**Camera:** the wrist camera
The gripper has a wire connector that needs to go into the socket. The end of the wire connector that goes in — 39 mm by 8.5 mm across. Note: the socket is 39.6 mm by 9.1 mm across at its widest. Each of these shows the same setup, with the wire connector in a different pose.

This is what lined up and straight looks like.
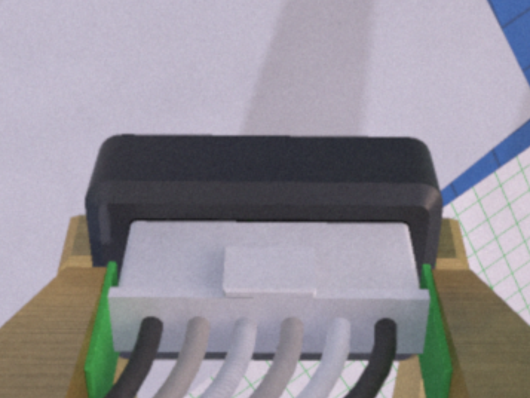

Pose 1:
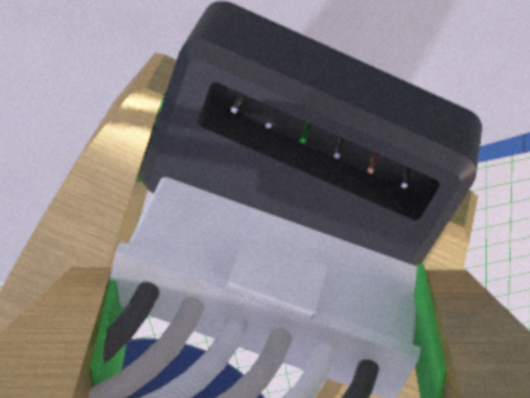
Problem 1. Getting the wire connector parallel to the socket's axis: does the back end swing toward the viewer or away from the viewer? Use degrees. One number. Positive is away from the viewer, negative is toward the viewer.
0.9
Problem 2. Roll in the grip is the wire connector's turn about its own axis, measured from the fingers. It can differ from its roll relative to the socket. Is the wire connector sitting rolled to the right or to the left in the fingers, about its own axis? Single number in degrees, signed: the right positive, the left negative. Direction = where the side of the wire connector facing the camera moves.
15.3
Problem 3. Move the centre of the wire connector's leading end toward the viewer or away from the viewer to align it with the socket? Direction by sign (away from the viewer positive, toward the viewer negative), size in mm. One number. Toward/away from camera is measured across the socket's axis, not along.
0
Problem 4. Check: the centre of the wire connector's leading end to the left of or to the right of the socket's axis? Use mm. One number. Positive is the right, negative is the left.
0

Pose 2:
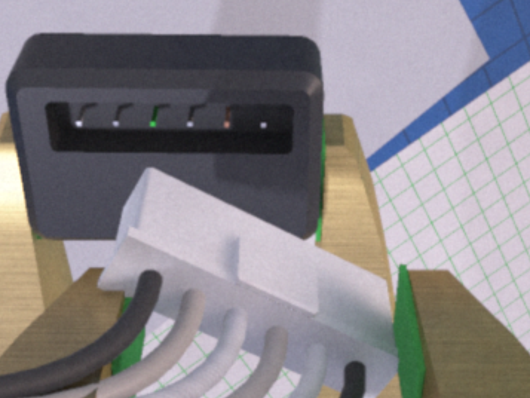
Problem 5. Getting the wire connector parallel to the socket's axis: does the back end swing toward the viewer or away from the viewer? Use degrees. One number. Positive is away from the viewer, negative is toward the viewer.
0.9
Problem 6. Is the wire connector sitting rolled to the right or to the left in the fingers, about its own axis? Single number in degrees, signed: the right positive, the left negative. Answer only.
29.3
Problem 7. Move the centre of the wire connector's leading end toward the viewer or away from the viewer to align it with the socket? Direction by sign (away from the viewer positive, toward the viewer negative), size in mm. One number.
-3
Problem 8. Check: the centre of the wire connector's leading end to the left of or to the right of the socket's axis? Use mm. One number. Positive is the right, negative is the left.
15

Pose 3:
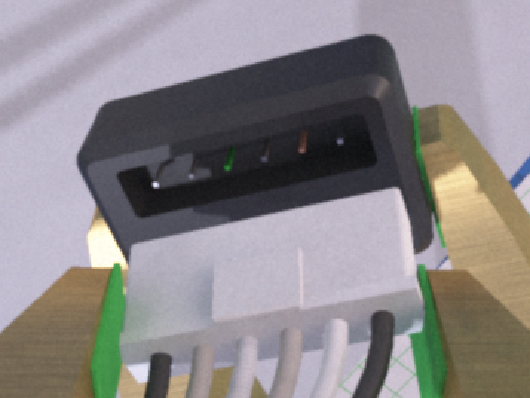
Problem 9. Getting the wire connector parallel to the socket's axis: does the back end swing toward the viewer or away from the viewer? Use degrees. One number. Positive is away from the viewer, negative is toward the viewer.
-11.4
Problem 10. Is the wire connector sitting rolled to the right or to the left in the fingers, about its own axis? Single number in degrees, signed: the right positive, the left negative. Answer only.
-17.7
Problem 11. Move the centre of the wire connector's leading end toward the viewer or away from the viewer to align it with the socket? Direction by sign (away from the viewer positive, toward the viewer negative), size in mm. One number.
-1
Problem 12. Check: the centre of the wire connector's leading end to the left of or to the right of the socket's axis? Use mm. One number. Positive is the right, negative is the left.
5

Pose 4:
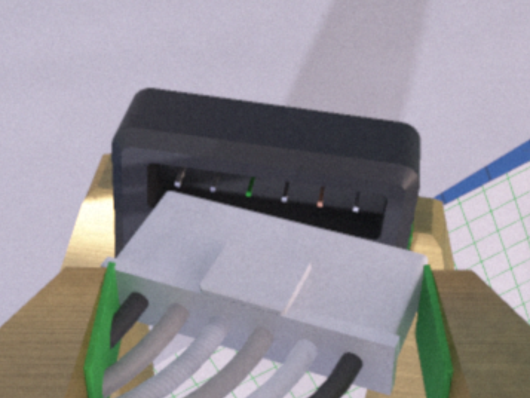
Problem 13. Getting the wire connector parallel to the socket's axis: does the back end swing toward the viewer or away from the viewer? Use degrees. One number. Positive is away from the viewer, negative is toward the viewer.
-7.4
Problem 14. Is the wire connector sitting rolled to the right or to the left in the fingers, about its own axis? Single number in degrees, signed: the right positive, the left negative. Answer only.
-1.5
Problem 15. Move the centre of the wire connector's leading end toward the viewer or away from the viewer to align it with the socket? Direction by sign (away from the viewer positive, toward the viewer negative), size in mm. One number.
9
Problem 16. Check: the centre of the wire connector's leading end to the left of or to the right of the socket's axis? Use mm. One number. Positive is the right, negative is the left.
5

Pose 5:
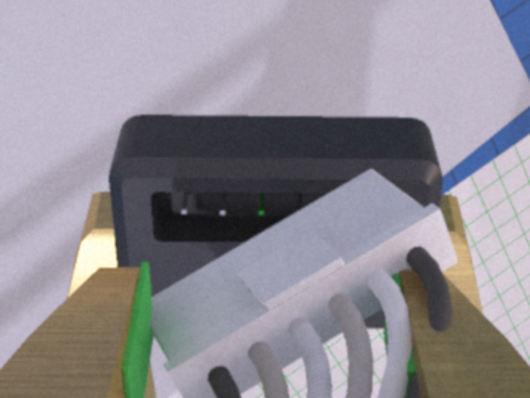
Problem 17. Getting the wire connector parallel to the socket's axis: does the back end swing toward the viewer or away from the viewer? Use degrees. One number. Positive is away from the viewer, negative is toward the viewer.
9.3
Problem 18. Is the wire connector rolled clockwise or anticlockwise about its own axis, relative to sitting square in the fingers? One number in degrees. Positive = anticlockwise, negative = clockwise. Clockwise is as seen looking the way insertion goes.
23.8
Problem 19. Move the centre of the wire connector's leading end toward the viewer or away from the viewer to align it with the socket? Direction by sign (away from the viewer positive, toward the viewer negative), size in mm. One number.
1
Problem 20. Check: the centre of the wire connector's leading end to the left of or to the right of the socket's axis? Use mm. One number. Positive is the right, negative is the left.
-2

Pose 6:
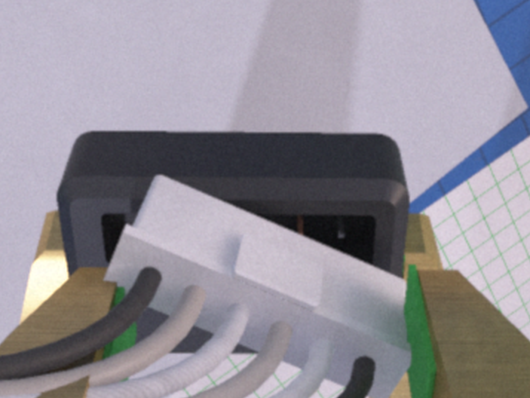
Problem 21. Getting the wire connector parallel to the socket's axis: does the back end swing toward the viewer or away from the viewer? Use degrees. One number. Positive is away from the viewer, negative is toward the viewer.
4.1
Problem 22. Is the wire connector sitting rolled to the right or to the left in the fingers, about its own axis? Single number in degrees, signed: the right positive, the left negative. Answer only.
23.1
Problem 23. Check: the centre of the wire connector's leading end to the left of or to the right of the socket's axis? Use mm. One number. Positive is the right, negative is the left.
5

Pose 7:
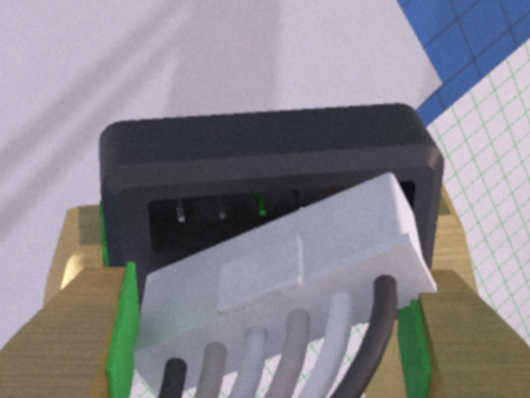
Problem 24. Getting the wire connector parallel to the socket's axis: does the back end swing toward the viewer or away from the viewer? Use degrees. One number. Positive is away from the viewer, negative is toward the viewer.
2.4
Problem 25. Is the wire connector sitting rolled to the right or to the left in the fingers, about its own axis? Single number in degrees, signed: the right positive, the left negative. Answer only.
-27.3
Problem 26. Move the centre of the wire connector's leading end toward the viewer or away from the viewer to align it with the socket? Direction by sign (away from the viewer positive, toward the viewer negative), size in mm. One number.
-1
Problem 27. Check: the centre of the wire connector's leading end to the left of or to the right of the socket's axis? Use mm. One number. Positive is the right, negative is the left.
-2
